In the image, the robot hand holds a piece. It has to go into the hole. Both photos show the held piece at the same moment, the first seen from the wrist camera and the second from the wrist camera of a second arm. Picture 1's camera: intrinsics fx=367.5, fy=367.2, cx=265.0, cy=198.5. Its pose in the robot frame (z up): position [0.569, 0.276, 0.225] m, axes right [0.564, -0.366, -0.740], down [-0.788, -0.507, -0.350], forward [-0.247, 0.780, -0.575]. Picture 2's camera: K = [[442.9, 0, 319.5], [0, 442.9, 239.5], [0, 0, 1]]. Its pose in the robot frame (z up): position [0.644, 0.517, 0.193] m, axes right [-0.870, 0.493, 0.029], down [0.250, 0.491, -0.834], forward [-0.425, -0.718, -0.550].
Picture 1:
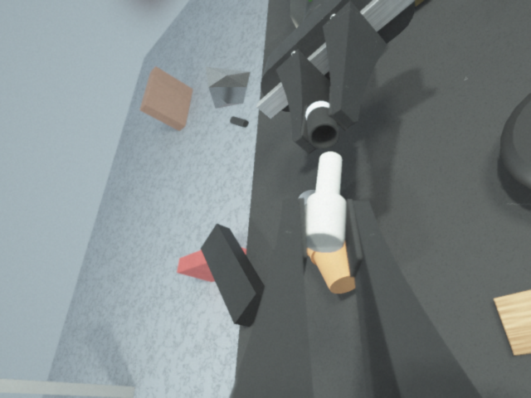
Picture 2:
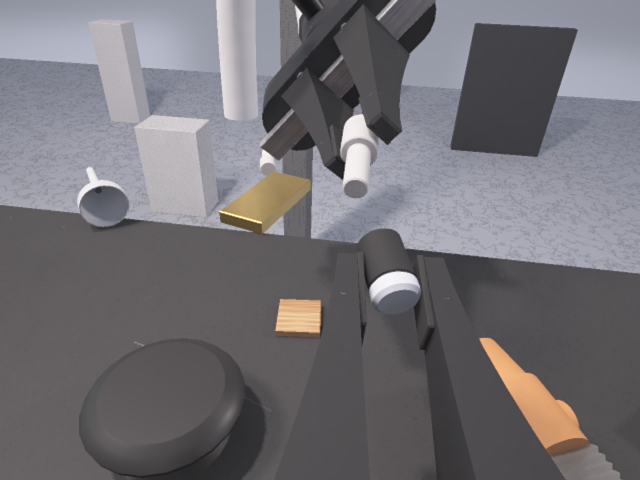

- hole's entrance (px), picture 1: (324, 136)
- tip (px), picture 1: (330, 158)
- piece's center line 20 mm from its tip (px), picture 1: (327, 195)
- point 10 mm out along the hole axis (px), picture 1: (326, 147)
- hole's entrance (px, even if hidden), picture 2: (378, 243)
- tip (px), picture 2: (355, 189)
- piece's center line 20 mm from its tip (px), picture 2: (358, 158)
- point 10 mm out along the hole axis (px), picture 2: (371, 222)
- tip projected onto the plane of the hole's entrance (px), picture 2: (371, 238)
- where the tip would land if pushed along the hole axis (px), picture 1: (324, 129)
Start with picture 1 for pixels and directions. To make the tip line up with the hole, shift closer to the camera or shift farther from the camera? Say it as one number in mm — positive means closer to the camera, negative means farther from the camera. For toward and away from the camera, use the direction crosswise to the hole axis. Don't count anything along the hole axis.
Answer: -3.8
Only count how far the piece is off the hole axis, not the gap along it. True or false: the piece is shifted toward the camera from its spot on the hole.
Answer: True
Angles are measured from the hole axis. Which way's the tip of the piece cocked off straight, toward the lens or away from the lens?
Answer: Toward
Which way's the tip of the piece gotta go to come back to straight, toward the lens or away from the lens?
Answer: Away
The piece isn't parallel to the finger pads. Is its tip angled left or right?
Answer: right
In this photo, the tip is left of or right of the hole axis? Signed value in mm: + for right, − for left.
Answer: +1.0
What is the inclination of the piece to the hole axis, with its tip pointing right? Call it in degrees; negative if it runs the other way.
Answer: +12
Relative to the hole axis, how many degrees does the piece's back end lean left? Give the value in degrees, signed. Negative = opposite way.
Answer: +12
